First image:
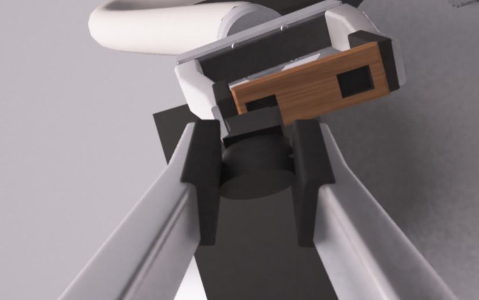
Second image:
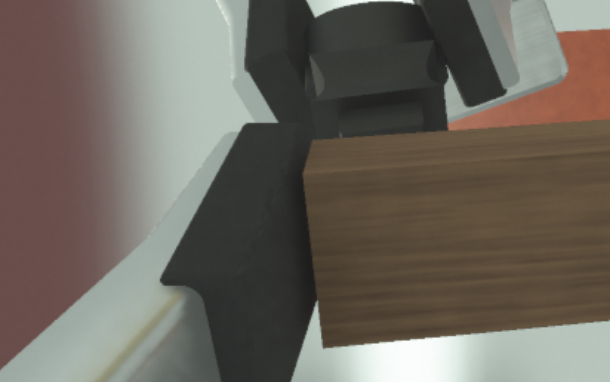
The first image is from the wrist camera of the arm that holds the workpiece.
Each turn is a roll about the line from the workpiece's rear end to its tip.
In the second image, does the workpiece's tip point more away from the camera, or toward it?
Toward
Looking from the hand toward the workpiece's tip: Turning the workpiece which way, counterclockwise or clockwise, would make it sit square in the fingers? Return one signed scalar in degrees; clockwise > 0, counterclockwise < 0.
15.7
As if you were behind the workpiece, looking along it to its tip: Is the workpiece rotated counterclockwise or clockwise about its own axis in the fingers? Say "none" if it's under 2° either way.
Counterclockwise
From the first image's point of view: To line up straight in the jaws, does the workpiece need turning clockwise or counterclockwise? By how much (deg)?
15.7° clockwise
